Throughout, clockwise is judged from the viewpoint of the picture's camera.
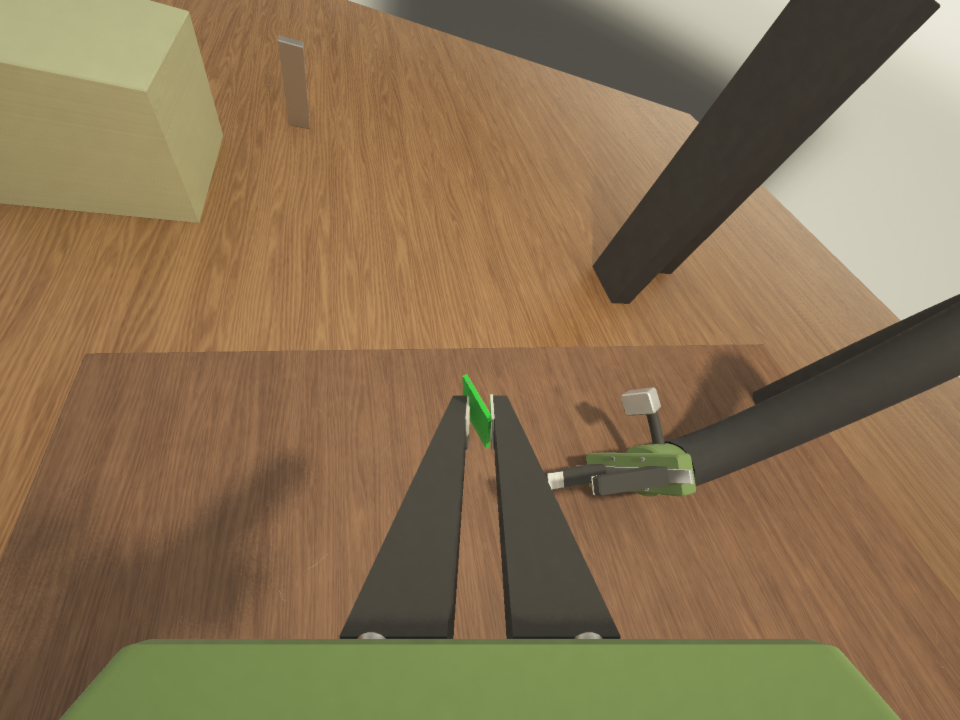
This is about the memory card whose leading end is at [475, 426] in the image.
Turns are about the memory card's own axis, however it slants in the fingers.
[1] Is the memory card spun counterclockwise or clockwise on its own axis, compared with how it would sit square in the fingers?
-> Counterclockwise
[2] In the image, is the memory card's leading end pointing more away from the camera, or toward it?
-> Away
